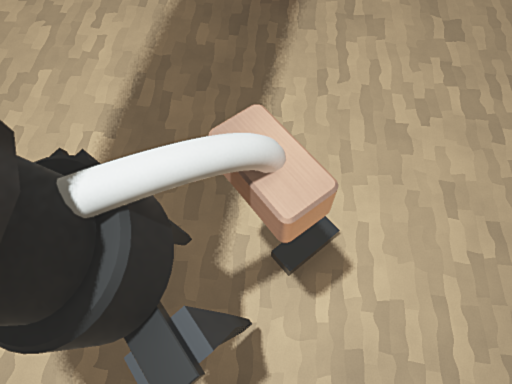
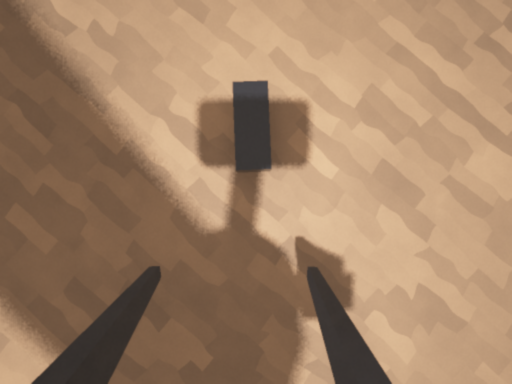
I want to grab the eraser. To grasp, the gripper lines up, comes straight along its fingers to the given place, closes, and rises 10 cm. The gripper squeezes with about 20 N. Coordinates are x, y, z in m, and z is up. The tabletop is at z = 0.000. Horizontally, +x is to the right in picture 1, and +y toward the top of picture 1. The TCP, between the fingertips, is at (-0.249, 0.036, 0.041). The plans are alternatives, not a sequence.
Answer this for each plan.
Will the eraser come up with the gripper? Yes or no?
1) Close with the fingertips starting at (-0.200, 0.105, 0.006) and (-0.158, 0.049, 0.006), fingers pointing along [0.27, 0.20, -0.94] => Yes
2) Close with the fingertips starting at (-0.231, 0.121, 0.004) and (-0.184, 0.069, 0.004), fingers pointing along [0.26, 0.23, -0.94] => No
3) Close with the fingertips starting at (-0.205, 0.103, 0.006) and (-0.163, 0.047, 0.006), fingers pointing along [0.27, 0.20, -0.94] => Yes
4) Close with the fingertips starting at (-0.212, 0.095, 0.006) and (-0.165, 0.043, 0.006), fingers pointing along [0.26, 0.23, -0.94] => Yes
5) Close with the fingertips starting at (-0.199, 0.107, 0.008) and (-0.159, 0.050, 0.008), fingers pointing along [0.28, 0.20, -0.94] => Yes
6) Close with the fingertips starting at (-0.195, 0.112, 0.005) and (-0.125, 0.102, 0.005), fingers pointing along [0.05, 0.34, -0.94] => No
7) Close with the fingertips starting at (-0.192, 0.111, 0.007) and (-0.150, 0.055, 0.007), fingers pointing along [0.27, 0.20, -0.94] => Yes
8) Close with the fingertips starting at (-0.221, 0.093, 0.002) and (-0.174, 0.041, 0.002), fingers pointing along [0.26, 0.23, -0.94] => Yes
